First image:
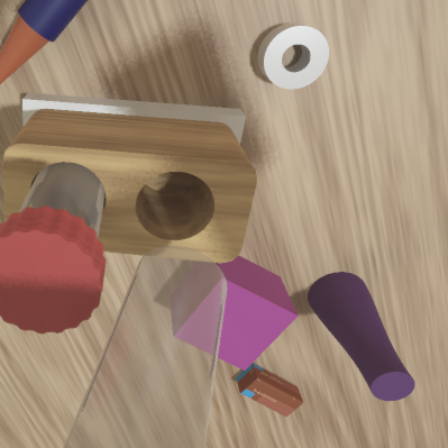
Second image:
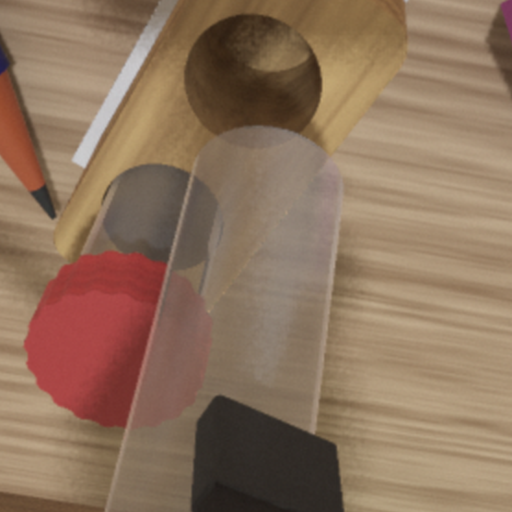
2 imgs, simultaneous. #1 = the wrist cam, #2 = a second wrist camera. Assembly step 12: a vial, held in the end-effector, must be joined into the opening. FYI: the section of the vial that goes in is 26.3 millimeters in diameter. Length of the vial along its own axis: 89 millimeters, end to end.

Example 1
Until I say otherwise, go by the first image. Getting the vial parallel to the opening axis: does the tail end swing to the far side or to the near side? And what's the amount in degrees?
2 deg to the near side
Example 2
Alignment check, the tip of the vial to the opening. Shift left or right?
Right
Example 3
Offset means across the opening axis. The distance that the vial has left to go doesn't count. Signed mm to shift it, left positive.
-1.2 mm
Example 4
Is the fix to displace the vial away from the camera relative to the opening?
No
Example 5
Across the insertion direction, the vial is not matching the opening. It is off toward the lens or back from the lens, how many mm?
Back from the lens, 6.6 mm.
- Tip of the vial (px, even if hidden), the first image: (180, 280)
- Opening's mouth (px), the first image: (174, 207)
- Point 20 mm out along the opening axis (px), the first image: (178, 237)
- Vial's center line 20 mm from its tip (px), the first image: (166, 331)
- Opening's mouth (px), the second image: (252, 84)
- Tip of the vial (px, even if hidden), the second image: (268, 182)
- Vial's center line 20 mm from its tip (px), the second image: (251, 270)
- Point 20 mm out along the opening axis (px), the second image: (241, 130)
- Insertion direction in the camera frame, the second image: [0.08, -0.66, 0.75]
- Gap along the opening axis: 32.6 mm
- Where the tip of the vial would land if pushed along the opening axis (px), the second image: (282, 101)
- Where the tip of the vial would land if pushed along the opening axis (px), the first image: (173, 223)
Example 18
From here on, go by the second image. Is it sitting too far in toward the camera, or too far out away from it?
Too far out away from it
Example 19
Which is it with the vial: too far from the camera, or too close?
Too far from the camera, 2.1 mm.
